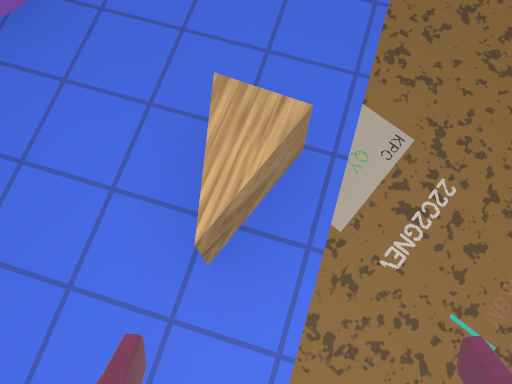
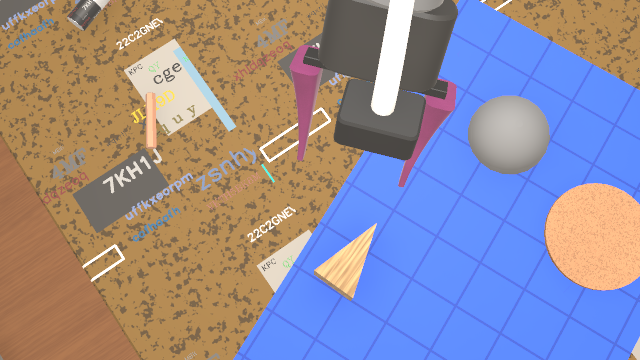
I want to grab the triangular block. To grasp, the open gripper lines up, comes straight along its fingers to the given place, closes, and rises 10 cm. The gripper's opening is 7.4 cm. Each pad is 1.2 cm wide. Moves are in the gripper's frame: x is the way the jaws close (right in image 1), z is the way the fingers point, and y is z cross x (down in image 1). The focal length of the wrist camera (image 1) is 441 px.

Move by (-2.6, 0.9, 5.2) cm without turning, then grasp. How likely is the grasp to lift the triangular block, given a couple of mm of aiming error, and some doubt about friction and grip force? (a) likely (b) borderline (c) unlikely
b
